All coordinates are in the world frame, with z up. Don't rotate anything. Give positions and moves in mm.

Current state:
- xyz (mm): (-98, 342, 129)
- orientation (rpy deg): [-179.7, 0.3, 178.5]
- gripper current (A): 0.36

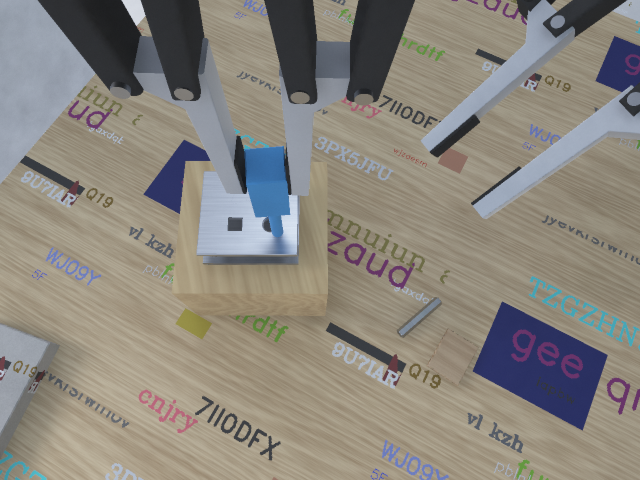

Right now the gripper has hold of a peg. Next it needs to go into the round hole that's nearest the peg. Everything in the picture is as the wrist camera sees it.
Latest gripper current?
0.36 A
